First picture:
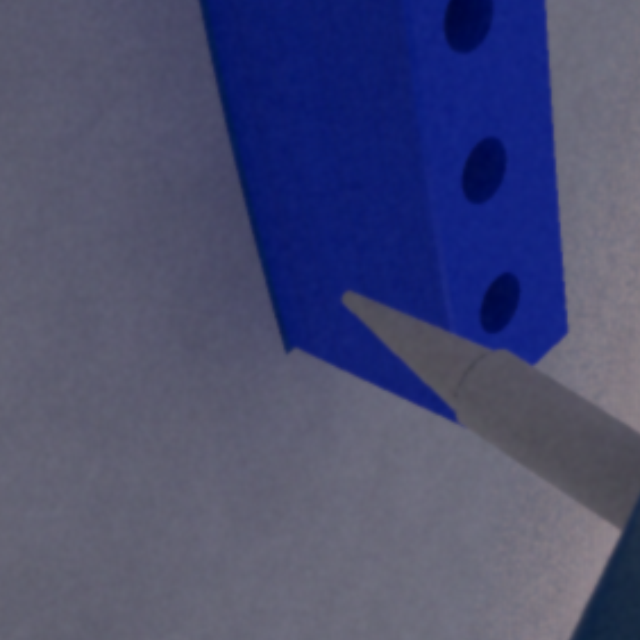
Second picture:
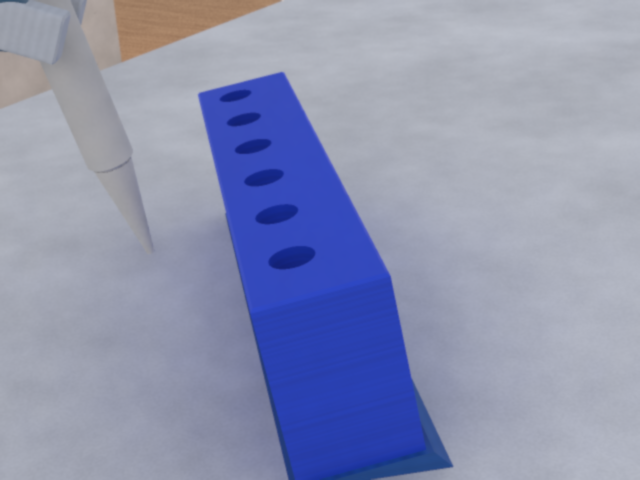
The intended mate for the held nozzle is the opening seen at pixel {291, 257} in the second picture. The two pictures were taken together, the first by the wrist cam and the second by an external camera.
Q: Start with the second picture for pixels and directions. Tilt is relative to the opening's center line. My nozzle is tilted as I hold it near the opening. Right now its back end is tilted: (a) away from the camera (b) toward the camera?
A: b
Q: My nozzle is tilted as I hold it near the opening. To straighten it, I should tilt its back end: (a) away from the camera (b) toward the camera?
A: a
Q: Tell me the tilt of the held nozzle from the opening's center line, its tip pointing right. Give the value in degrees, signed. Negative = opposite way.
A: +5.1
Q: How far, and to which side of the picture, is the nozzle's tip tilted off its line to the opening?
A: 5.1° to the right
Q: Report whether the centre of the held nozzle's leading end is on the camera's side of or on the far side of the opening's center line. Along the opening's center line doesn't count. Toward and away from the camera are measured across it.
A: far side
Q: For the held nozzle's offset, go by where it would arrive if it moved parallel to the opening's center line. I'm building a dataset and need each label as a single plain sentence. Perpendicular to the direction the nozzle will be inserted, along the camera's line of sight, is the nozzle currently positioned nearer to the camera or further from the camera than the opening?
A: It is positioned further from the camera.
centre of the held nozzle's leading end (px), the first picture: (346, 296)
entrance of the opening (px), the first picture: (500, 303)
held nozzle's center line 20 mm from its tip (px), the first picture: (448, 363)
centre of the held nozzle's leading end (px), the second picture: (150, 251)
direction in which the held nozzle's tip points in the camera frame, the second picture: [0.27, 0.80, 0.53]
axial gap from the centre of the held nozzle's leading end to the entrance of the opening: 0.3 mm
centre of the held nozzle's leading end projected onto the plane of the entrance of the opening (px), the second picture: (151, 252)
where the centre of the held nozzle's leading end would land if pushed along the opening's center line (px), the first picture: (345, 296)
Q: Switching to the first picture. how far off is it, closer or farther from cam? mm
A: closer, 37.8 mm
